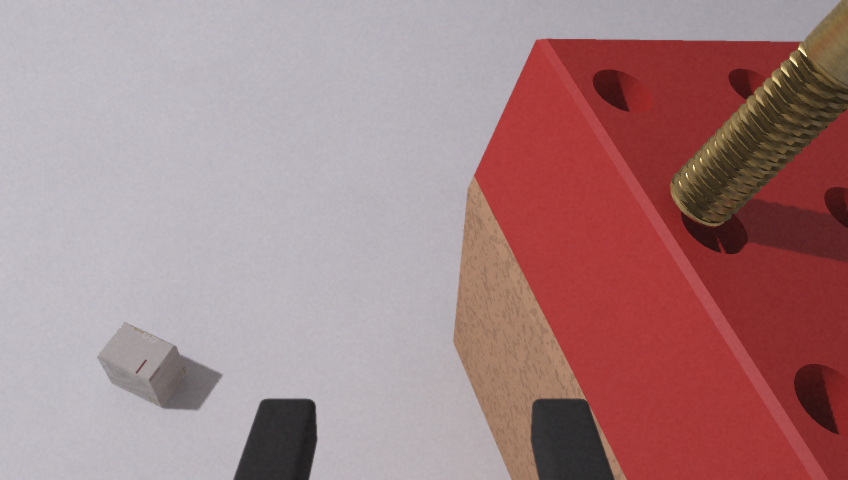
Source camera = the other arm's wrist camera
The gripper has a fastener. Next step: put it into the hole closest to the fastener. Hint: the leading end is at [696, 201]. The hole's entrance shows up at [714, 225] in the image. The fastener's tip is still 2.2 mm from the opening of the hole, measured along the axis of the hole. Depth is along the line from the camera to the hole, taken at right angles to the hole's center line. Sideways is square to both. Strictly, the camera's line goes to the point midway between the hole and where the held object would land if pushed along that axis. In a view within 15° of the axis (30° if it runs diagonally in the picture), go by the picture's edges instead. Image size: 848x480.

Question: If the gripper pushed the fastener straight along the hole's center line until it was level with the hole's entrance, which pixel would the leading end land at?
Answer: [692, 207]

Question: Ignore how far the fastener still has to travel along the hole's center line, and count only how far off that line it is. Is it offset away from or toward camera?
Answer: Away

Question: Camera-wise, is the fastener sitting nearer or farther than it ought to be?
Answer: farther

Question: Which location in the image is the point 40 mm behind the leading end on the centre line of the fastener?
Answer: [821, 77]

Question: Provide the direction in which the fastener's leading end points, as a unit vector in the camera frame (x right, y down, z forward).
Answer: [-0.40, 0.58, 0.71]

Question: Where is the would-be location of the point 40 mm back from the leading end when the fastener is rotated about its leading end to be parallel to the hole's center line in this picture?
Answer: [796, 65]

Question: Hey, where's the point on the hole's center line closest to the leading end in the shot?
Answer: [719, 219]

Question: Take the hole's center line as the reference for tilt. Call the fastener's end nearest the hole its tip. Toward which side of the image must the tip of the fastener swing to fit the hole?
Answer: Right

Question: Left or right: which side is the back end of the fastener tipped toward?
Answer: Right
